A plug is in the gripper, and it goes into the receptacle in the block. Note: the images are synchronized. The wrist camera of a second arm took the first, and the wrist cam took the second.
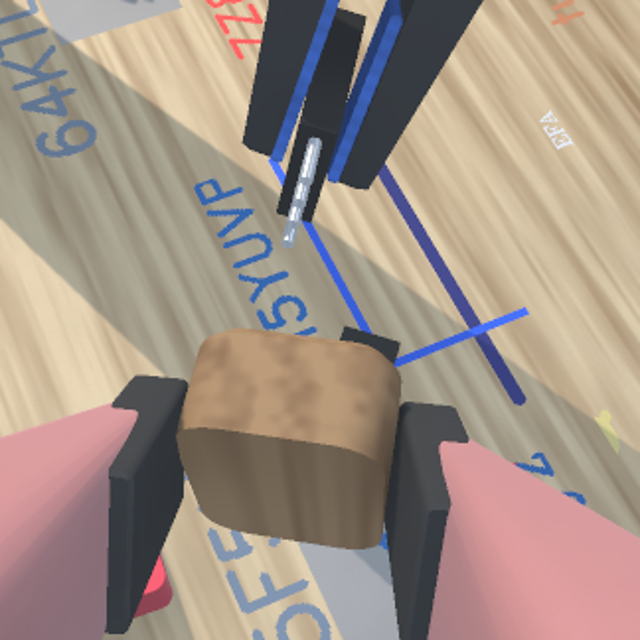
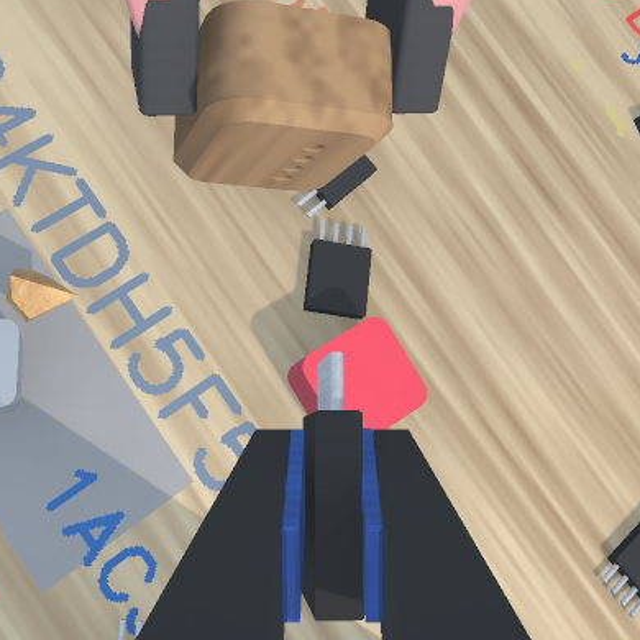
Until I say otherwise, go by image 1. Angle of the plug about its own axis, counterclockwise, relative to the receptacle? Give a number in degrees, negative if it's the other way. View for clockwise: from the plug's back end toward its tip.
14
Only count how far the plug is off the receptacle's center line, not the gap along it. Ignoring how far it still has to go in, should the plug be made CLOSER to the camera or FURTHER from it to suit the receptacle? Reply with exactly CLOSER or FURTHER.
FURTHER
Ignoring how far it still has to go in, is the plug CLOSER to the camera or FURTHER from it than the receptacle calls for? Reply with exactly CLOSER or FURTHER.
CLOSER
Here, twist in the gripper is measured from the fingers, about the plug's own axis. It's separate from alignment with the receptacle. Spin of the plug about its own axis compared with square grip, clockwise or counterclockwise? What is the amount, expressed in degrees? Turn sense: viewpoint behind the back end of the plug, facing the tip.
6° clockwise
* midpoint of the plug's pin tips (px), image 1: (296, 214)
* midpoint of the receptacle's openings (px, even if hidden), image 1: (284, 391)
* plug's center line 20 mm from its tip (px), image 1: (319, 118)
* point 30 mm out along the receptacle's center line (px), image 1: (322, 226)
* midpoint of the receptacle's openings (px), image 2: (297, 163)
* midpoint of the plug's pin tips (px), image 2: (329, 358)
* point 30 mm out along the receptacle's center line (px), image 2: (296, 365)
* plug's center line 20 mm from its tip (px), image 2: (330, 506)
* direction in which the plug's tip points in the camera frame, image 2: [0.00, -0.98, 0.22]
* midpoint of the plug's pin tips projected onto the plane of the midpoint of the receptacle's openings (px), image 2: (329, 159)
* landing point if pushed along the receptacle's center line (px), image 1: (255, 376)
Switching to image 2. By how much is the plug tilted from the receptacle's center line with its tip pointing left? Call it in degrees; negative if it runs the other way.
0
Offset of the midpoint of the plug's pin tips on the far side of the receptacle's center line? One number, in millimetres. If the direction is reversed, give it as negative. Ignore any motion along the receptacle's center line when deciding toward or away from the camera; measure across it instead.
-2
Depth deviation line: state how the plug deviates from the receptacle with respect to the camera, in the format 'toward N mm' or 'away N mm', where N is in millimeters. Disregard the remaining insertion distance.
toward 2 mm
